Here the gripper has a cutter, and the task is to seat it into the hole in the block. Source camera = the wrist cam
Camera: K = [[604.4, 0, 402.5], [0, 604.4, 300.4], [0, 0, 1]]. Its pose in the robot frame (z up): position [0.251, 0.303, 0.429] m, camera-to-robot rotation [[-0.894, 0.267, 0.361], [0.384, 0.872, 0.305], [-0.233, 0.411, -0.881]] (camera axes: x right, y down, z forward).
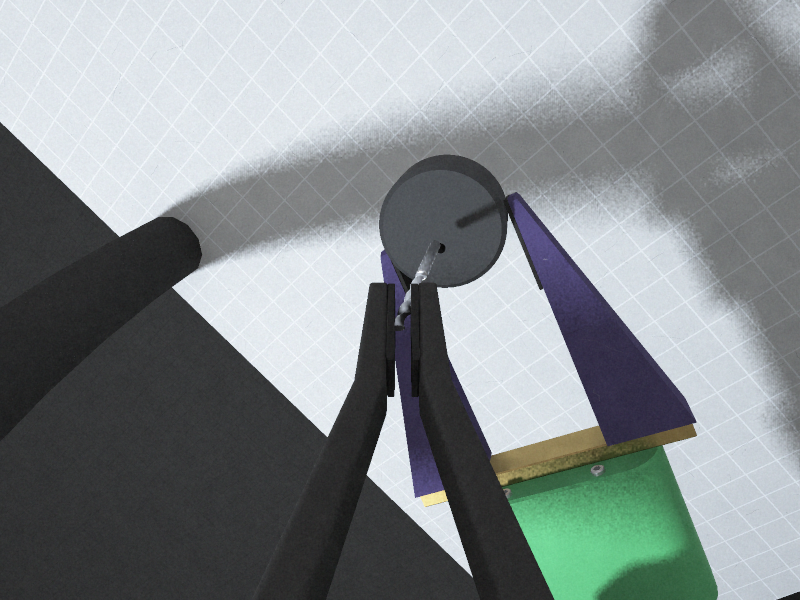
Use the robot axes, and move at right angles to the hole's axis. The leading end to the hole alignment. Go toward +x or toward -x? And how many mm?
+x, 1.7 mm
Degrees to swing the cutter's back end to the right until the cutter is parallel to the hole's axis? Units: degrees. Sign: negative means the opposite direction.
1
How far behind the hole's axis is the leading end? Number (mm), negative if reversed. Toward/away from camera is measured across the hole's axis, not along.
-4.7
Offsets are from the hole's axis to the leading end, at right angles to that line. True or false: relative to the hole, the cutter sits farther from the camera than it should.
False
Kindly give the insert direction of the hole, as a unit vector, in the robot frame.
[0.06, 0.00, -1.00]
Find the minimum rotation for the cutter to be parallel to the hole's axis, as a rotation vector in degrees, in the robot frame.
[0, -1, 0]
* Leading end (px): (435, 244)
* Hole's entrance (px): (440, 248)
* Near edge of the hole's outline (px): (442, 243)
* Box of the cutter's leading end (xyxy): [430, 239, 440, 249]
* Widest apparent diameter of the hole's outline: 11 px
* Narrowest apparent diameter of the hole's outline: 10 px
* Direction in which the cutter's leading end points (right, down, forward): [0.19, -0.39, 0.90]
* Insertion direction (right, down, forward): [0.18, -0.39, 0.90]
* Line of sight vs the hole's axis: 20°
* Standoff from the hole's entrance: 11.9 mm
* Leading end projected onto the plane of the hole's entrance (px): (439, 233)
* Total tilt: 1°
